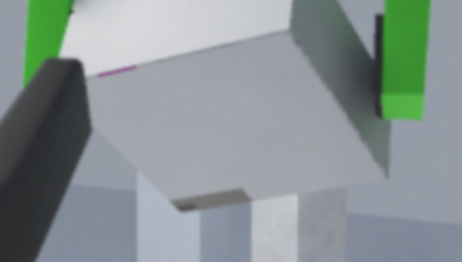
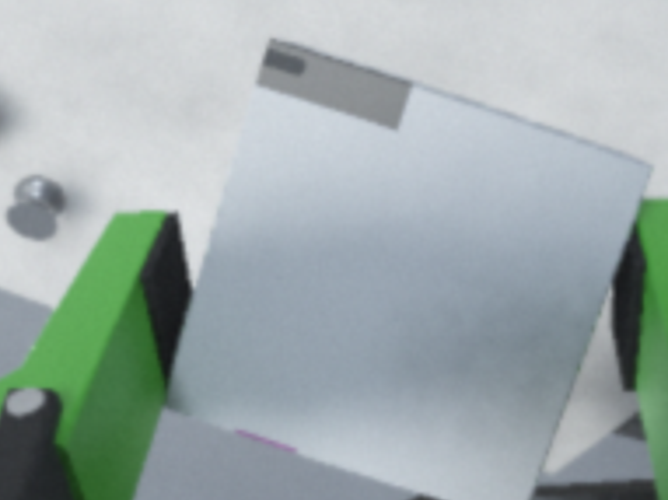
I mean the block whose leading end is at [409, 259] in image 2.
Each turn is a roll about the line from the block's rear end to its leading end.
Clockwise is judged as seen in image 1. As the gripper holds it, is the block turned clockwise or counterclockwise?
counterclockwise

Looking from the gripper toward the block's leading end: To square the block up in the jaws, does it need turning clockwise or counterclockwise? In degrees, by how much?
counterclockwise, 19.9°

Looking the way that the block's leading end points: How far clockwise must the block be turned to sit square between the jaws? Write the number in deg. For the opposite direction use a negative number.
-19.9

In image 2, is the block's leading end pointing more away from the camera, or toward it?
away

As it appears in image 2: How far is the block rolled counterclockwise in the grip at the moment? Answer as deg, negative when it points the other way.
-19.9
